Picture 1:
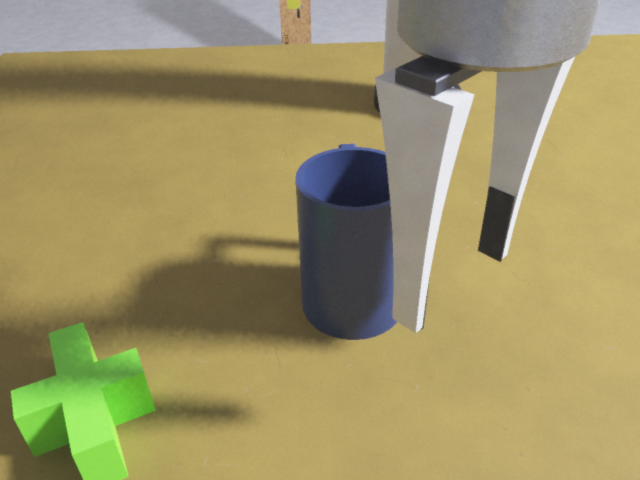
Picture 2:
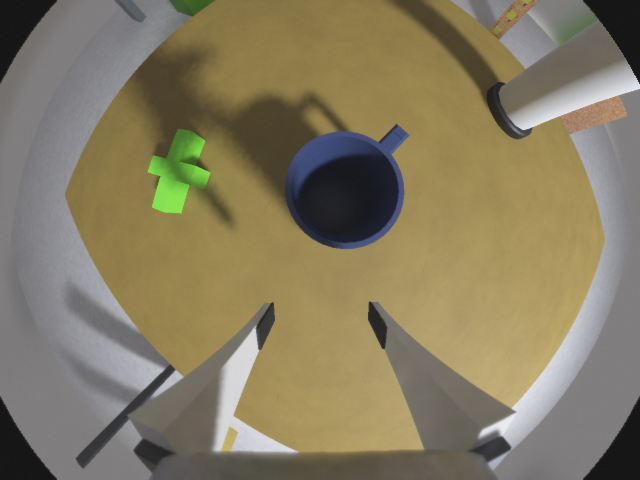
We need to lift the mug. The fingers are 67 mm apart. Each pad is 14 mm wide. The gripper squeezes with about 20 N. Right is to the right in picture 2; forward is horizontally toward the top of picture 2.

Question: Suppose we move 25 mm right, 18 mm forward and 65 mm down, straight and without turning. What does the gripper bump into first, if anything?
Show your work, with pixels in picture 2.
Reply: Path of the gripper's tip: (321, 312) to (346, 269)
Height above the table: 75 mm to 10 mm
Nothing is in the way.
Answer: Nothing

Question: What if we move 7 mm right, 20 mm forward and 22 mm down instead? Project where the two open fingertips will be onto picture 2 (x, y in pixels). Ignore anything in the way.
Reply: (288, 277) and (372, 276)

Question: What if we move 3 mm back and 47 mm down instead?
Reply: (284, 294) and (357, 294)

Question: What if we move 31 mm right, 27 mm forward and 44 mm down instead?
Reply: (318, 264) and (392, 262)

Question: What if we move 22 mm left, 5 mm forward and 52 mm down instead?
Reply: (262, 284) and (333, 284)

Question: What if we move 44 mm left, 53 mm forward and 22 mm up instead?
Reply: (198, 240) and (302, 239)

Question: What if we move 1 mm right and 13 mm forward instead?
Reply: (274, 294) and (370, 293)

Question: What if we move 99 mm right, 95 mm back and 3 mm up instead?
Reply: (393, 402) and (456, 388)

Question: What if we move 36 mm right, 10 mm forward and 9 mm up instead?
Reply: (325, 303) and (420, 298)
